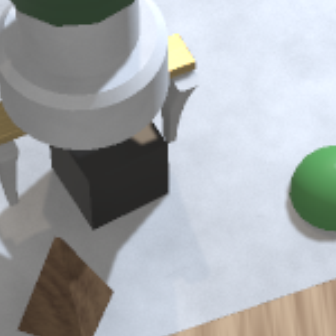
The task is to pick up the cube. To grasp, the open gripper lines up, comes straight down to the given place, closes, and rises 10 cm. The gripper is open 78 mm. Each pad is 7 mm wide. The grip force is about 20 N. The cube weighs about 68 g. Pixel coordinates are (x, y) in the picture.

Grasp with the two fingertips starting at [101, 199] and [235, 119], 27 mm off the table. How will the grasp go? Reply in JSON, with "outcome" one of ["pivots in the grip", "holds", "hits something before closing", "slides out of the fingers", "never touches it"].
{"outcome": "hits something before closing"}
